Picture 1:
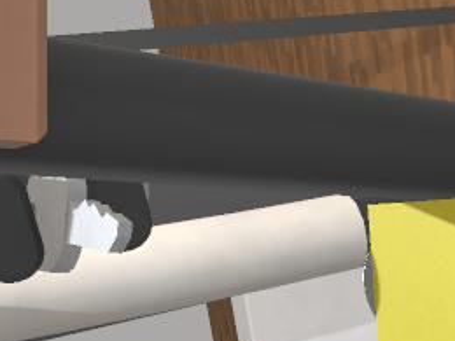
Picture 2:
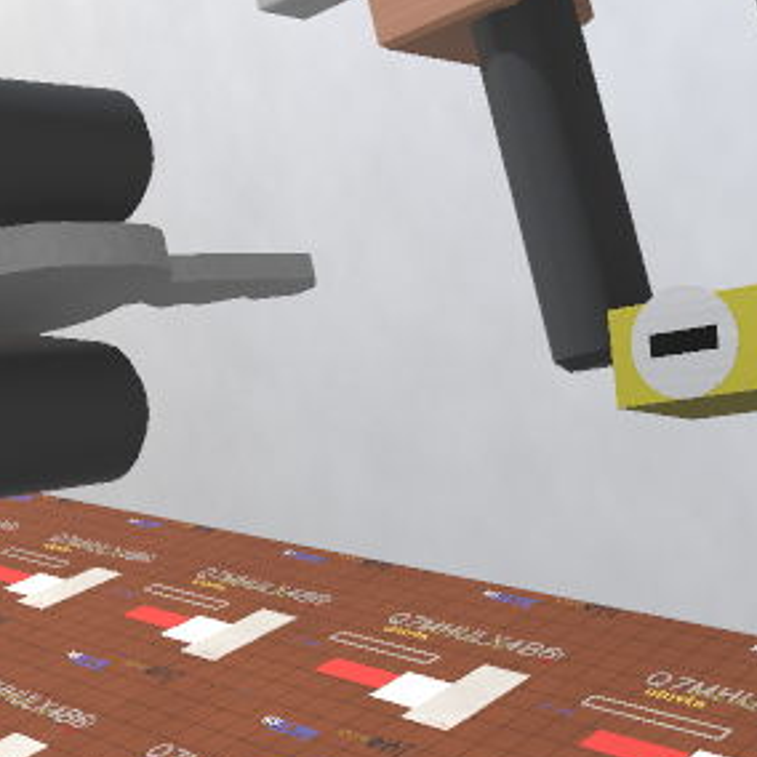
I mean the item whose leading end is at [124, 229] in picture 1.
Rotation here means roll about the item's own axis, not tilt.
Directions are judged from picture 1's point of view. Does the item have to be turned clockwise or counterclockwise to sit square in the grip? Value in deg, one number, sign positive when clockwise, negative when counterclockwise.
-20
